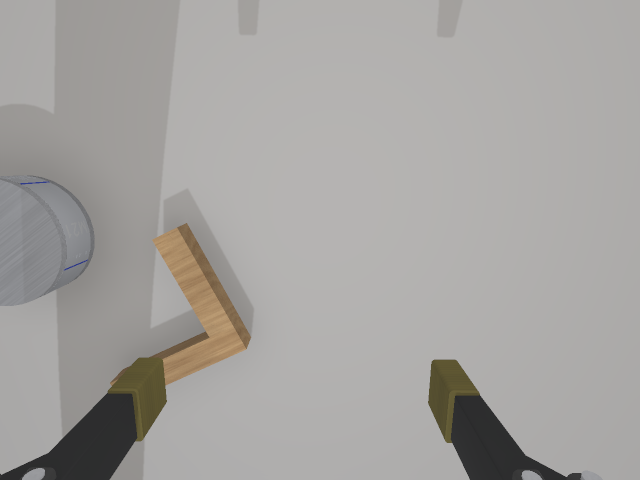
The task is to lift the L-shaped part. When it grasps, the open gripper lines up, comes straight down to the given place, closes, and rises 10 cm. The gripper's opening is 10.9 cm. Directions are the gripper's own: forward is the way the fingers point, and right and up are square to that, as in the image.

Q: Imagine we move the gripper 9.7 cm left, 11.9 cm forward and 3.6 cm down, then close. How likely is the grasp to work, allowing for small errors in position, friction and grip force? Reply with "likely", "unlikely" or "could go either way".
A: likely
